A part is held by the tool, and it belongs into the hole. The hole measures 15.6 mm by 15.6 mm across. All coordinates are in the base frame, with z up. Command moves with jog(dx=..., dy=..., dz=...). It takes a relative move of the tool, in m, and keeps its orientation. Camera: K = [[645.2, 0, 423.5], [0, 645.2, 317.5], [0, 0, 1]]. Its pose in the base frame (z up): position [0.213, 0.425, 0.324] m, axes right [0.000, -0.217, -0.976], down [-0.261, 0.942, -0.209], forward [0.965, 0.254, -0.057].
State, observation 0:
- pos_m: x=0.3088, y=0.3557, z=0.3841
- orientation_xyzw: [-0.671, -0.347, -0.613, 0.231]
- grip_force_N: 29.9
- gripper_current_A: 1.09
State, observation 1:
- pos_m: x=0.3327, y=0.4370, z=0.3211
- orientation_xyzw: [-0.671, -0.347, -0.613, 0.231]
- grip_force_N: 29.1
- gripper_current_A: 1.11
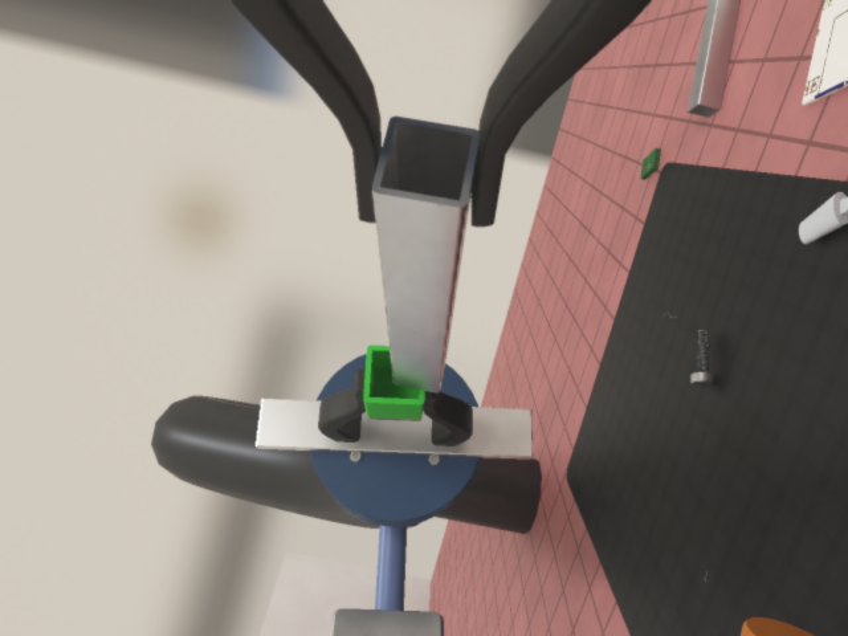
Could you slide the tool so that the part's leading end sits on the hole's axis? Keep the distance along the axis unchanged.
jog(dx=-0.0014, dy=0.0032, dz=0.0075)

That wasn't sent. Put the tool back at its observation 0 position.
jog(dx=-0.0239, dy=-0.0813, dz=0.0630)

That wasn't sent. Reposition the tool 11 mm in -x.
jog(dx=-0.0110, dy=0.0000, dz=0.0000)
